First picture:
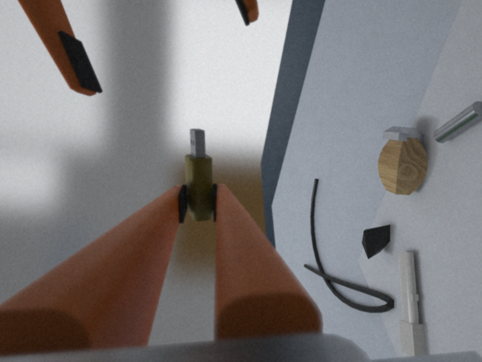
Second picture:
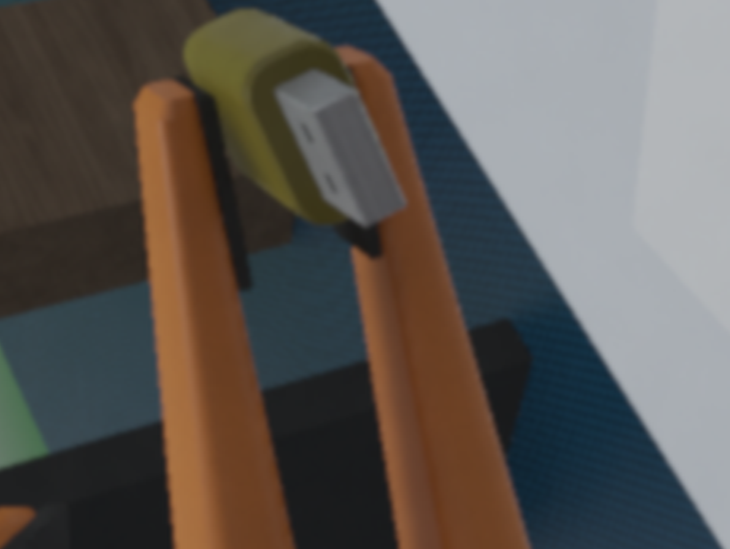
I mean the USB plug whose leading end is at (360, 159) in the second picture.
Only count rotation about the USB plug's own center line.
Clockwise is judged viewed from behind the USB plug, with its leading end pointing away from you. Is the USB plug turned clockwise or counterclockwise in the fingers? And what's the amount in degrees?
Clockwise, 15°
